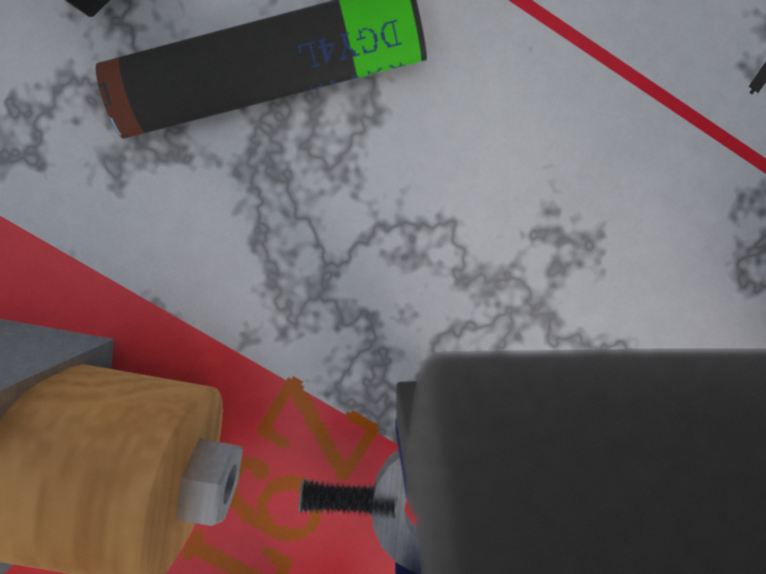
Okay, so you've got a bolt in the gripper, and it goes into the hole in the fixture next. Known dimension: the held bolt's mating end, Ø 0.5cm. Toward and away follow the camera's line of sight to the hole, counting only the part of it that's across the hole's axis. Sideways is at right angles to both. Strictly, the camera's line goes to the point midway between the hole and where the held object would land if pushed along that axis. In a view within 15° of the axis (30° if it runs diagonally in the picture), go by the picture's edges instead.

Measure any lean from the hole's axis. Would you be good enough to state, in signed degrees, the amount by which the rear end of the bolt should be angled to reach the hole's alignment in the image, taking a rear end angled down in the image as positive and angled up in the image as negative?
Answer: +5°
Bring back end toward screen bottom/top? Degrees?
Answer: Toward screen bottom, 5°
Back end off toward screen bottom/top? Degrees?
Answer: Toward screen top, 5°
